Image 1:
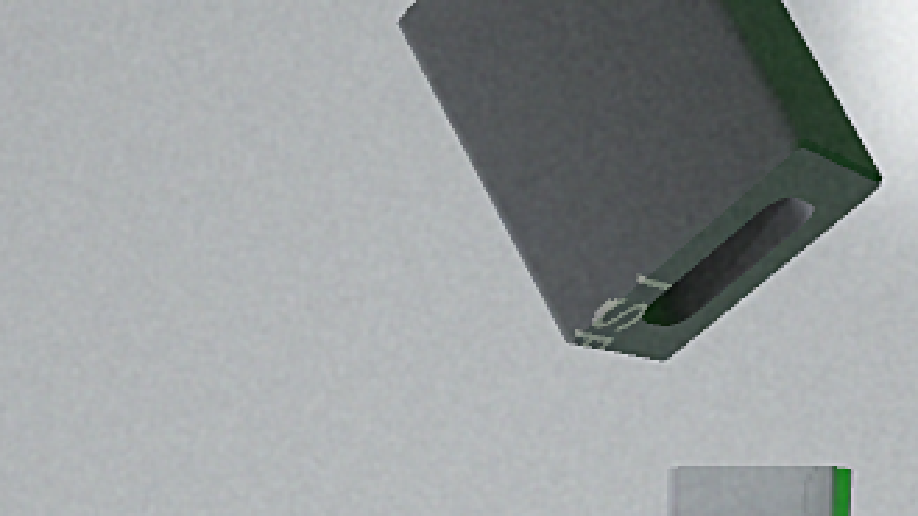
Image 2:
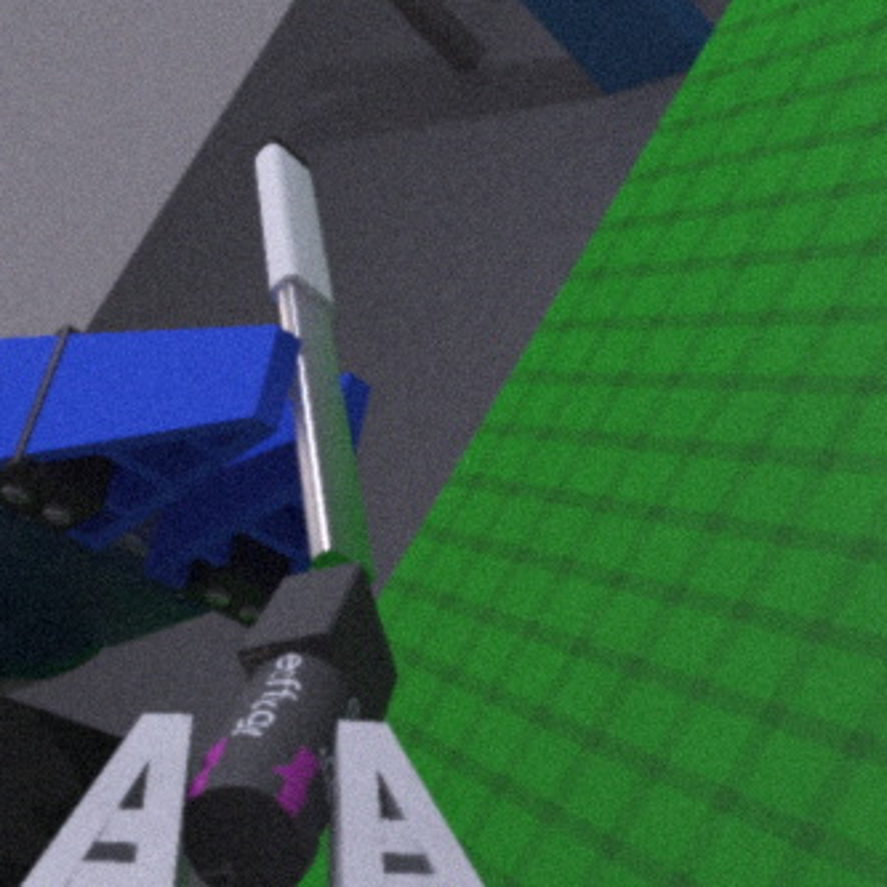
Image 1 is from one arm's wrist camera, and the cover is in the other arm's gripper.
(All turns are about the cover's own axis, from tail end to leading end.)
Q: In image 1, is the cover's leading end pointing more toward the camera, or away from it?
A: Toward

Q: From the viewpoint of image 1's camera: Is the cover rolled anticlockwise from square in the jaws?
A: No

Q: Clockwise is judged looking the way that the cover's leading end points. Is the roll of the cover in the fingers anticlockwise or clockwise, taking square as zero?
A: Anticlockwise
